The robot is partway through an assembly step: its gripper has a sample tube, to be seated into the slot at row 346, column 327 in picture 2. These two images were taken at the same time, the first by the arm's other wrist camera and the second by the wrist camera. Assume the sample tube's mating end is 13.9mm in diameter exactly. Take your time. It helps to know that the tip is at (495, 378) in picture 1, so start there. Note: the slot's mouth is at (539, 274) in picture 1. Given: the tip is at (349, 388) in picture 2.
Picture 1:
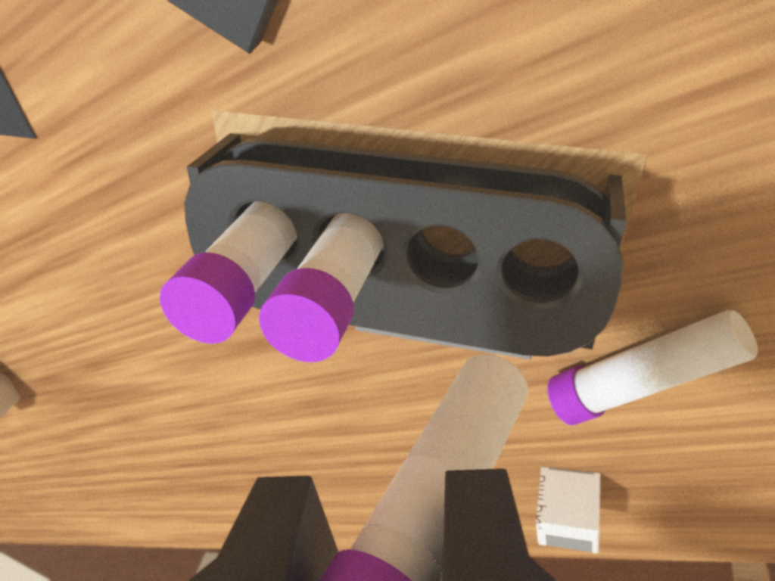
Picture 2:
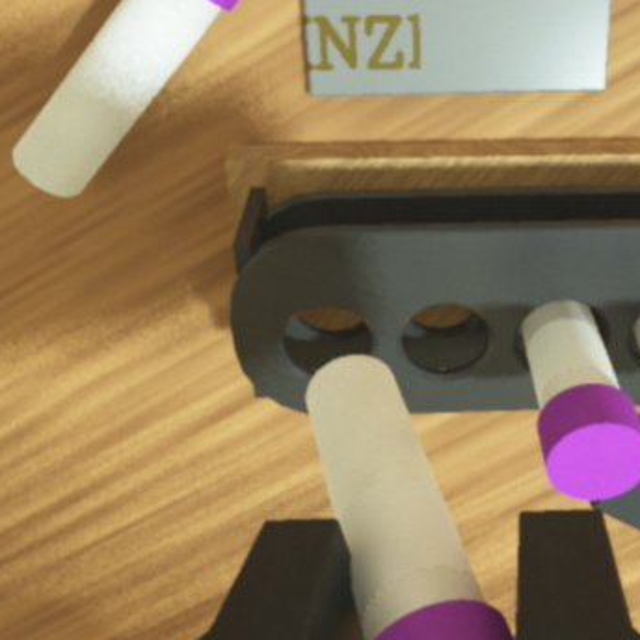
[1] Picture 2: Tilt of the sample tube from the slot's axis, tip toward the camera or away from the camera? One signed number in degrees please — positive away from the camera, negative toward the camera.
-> 4
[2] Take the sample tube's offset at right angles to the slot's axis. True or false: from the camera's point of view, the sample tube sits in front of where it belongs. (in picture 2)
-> True
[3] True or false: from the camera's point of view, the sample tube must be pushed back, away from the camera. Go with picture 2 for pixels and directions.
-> True
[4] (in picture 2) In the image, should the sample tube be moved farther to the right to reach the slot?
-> No
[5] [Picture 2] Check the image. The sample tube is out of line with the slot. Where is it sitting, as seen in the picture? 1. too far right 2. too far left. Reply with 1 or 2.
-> 1
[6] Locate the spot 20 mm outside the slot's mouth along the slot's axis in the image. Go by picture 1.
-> (532, 329)
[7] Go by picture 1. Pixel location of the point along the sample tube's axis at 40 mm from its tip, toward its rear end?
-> (406, 543)
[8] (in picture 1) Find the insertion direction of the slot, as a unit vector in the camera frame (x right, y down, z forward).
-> [0.26, -0.56, 0.79]
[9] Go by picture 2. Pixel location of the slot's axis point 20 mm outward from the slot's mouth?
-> (321, 419)
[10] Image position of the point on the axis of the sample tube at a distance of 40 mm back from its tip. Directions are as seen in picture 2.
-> (417, 595)
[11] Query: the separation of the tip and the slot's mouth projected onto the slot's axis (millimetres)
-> 24.6 mm
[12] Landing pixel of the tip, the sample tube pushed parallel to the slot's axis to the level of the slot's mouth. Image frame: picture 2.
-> (354, 300)
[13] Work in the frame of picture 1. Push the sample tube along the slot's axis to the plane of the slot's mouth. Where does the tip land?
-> (508, 307)
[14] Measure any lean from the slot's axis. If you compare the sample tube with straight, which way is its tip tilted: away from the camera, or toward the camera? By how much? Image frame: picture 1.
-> Toward the camera, 2 degrees
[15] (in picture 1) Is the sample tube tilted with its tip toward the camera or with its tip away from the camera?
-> It's tilted 2° with its tip toward the camera.
